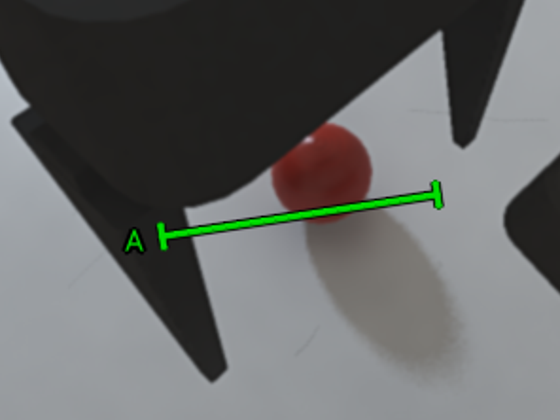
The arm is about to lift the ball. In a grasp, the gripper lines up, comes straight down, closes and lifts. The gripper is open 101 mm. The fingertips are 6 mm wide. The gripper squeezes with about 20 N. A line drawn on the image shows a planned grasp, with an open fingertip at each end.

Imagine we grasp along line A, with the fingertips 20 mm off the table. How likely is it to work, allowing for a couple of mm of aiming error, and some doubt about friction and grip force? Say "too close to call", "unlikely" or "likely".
unlikely
